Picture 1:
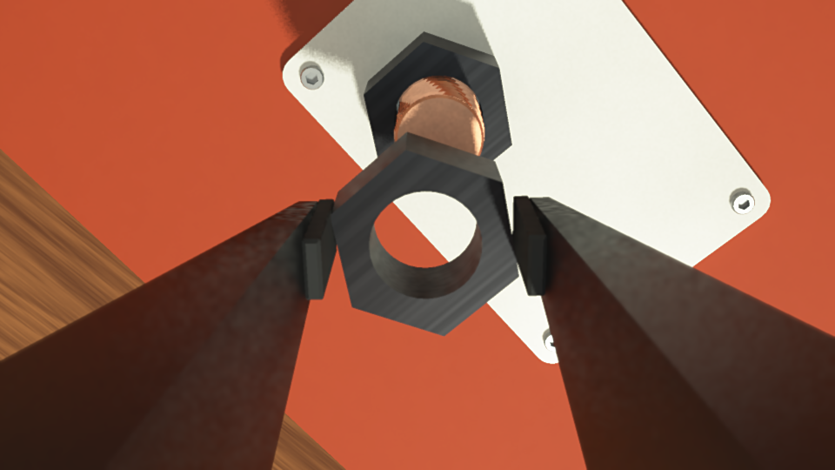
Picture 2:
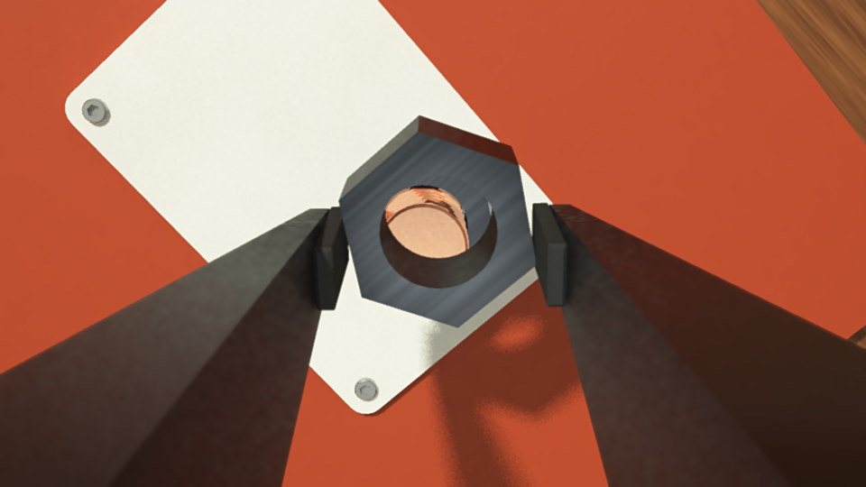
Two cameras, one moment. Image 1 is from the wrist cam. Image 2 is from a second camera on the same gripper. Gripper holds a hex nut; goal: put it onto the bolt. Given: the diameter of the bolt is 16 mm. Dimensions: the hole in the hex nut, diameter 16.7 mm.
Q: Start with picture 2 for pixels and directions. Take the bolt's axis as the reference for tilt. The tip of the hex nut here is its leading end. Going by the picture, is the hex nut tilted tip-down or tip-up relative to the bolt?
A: tip-up
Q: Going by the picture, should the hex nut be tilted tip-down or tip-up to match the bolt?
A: tip-down
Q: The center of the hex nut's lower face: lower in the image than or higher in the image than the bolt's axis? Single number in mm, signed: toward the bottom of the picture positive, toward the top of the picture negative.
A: -10.0
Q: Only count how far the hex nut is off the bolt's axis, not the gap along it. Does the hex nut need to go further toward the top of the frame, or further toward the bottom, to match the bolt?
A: Further toward the bottom
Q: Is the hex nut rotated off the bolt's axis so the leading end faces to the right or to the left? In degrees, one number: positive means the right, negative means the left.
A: 0.6
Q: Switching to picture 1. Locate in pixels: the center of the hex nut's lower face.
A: [425, 219]
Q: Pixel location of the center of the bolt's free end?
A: [439, 139]
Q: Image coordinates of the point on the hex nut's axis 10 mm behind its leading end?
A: [425, 238]
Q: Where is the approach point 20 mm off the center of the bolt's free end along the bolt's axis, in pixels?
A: [440, 173]
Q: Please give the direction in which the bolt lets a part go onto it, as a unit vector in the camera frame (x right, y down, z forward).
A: [0.01, -0.36, 0.93]
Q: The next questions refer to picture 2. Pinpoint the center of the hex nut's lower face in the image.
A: [438, 207]
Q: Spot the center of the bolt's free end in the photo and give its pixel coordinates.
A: [423, 248]
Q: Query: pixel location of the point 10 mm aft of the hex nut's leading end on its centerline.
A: [438, 225]
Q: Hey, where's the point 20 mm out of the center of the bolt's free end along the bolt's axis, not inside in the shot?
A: [423, 283]
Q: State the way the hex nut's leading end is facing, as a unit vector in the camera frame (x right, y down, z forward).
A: [0.00, -0.30, 0.95]
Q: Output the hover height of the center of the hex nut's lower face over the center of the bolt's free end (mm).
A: 12.5 mm
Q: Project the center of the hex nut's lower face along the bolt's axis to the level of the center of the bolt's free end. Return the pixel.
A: [437, 191]
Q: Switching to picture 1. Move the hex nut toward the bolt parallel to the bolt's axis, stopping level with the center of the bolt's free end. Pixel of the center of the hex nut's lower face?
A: [425, 194]
